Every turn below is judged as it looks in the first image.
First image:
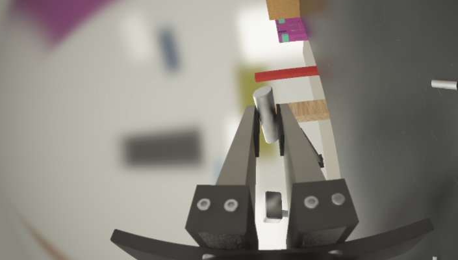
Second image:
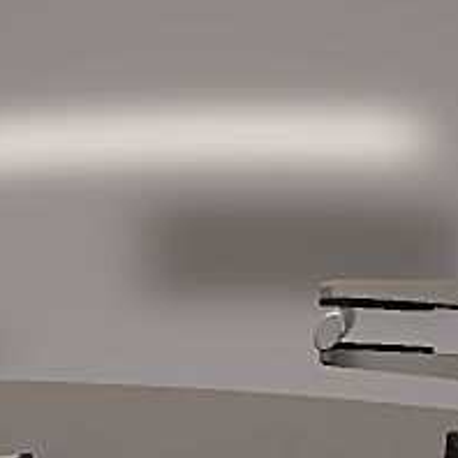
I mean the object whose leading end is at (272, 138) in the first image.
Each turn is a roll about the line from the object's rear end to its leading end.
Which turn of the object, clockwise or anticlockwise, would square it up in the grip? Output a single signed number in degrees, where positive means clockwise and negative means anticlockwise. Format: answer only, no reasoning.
26
